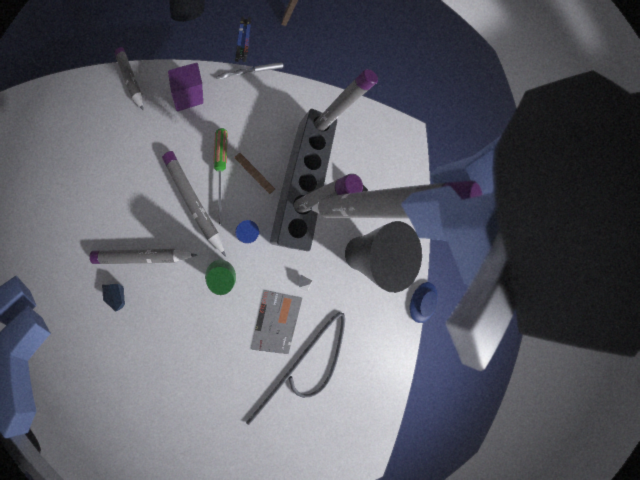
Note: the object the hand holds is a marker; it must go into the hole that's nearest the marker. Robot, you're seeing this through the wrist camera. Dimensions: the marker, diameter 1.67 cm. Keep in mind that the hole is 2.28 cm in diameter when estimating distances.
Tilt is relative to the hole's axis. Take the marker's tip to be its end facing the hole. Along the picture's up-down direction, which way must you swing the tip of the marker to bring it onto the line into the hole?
Downward
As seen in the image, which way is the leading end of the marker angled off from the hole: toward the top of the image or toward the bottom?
top
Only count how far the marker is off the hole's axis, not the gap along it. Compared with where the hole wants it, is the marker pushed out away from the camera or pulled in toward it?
Pulled in
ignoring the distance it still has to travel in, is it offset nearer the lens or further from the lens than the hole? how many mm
nearer the lens, 2.2 mm
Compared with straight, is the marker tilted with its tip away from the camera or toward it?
It's tilted with its tip toward the camera.
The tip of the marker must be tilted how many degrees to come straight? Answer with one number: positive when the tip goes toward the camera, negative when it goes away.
-5°
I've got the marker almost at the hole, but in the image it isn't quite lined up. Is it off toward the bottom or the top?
top
